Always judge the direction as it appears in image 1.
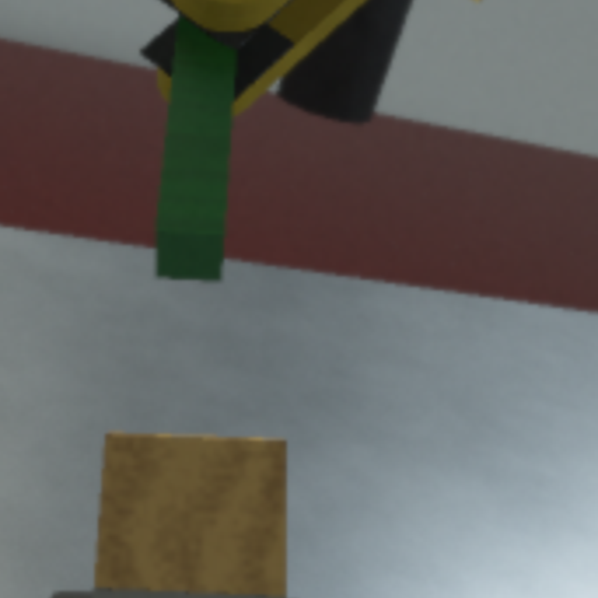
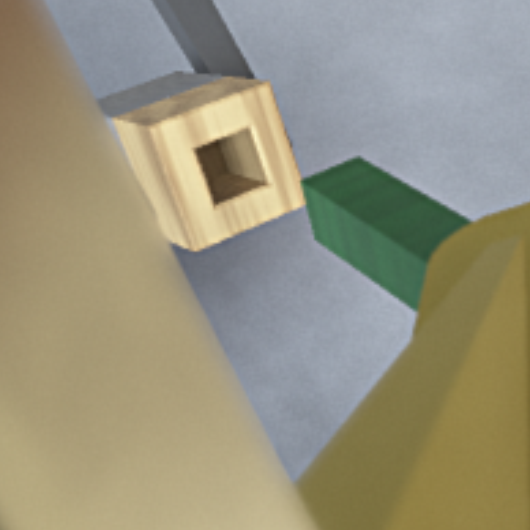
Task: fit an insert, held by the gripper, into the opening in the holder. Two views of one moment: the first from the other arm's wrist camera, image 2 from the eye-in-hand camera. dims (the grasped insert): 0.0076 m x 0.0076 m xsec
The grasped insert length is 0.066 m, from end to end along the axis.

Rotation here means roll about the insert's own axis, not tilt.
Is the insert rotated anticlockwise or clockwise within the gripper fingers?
Anticlockwise

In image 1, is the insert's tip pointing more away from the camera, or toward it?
Toward

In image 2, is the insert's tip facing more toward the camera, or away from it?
Away
